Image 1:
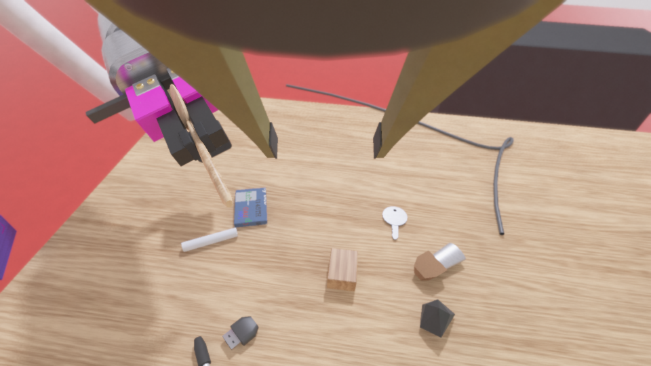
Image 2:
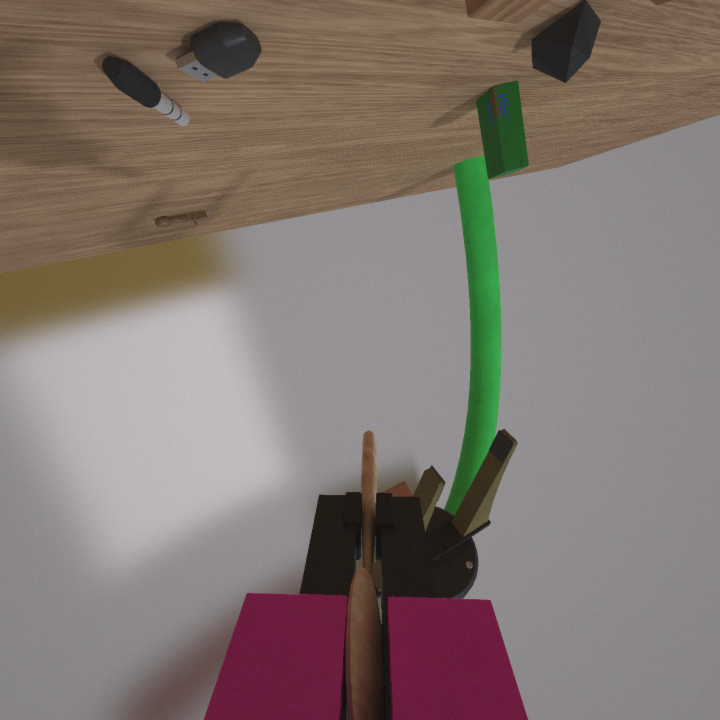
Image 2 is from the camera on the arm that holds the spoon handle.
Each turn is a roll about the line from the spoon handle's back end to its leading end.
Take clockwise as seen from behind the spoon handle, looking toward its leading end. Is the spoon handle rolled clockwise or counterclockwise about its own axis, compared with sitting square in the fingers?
Counterclockwise
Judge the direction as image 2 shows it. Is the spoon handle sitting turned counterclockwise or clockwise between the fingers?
Counterclockwise
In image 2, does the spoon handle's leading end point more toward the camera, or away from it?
Away
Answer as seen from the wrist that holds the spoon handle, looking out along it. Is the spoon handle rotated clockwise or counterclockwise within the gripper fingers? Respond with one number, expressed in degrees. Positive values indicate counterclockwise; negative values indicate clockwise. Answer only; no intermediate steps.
+14.5
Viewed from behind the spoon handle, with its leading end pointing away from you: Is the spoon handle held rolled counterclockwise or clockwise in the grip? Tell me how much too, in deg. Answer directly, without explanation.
14.5 degrees counterclockwise
